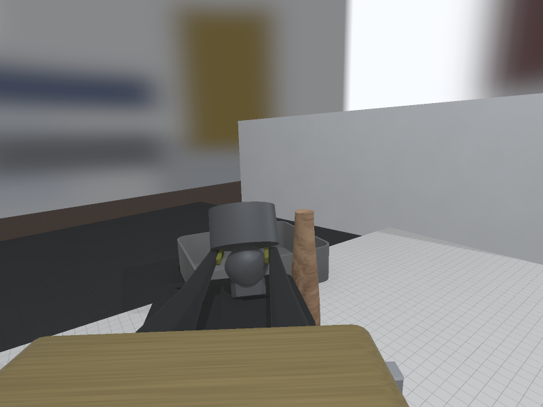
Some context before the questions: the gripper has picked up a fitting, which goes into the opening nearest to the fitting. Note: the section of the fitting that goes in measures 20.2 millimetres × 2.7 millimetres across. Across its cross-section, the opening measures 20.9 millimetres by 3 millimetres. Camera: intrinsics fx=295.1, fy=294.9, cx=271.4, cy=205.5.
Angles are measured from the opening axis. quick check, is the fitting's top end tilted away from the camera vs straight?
yes
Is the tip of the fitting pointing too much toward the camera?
Yes
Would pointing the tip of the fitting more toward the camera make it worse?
Yes
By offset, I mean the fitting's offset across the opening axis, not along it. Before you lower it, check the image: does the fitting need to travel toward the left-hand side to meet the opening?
No
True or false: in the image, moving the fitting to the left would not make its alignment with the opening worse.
False
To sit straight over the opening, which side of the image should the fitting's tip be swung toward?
Left
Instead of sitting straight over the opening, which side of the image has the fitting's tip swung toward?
Right
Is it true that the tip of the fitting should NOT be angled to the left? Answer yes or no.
no
